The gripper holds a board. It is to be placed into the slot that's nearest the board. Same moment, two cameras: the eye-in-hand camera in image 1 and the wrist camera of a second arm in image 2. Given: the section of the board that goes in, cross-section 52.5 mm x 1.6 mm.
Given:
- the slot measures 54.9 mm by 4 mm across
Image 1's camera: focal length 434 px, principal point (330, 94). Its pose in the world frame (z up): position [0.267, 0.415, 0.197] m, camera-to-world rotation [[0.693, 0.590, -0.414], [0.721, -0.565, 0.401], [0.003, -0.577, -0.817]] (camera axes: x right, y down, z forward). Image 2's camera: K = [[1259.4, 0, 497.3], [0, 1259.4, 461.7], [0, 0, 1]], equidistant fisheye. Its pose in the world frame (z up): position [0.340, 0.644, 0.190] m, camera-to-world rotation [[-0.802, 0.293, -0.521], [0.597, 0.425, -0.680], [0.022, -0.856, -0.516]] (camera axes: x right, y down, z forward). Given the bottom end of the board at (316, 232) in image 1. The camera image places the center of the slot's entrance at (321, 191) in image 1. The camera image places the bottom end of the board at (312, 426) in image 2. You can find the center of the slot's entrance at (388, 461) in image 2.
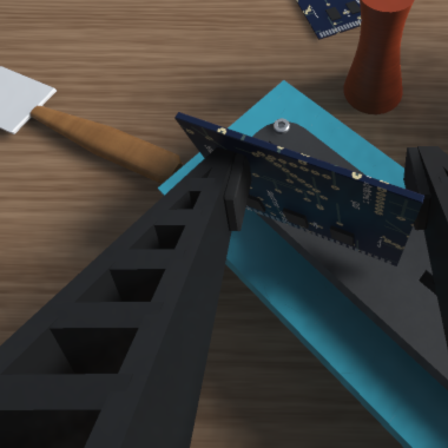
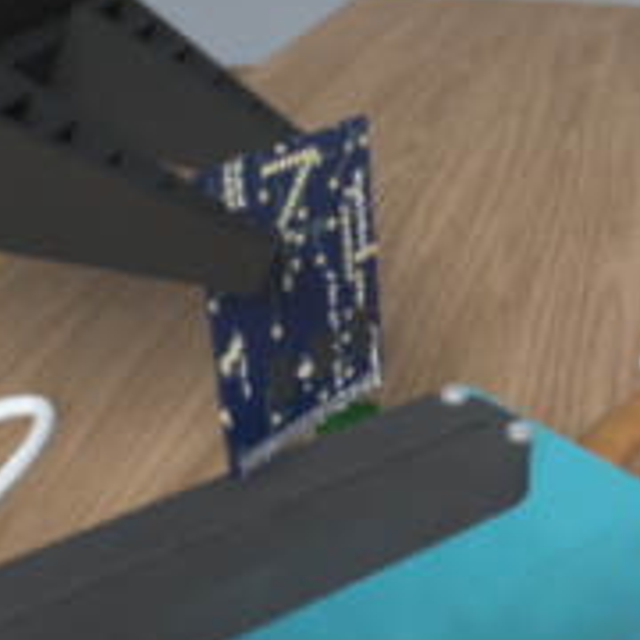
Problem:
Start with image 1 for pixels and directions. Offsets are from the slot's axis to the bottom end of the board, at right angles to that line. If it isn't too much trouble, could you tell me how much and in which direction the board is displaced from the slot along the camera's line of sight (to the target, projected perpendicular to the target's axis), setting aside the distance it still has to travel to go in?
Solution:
16 mm toward the camera
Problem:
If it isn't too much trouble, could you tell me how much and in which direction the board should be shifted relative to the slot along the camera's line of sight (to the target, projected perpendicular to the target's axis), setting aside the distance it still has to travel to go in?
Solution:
16 mm away from the camera
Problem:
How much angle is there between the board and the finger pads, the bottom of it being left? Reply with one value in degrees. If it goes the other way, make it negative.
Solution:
-3
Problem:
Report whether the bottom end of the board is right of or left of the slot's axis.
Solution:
left
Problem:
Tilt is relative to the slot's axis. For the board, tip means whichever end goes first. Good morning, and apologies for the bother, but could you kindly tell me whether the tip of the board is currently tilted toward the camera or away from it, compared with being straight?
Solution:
Away
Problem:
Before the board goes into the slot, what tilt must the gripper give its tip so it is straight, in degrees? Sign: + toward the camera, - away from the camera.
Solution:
+3°
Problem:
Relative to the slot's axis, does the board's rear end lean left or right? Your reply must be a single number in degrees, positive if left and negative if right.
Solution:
3
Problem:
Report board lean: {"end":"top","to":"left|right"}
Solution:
{"end":"top","to":"left"}
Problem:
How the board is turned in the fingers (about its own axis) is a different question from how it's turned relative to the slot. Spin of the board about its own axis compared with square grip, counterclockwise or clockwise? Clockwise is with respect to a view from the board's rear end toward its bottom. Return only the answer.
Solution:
clockwise
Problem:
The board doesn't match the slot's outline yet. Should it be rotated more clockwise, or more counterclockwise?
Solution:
It should be rotated more clockwise.
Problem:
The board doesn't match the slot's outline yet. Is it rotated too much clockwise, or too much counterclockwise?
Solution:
It's rotated too much counterclockwise.
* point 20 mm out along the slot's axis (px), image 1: (320, 165)
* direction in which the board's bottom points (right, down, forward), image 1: [0.05, 0.53, 0.85]
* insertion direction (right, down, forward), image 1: [0.00, 0.58, 0.82]
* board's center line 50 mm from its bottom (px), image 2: (290, 192)
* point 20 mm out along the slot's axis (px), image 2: (386, 374)
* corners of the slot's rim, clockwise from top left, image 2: (272, 503), (481, 416), (493, 423), (283, 511)
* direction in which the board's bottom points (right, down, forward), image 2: [0.03, 0.89, 0.46]
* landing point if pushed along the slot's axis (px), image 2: (314, 451)
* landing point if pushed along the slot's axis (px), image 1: (316, 238)
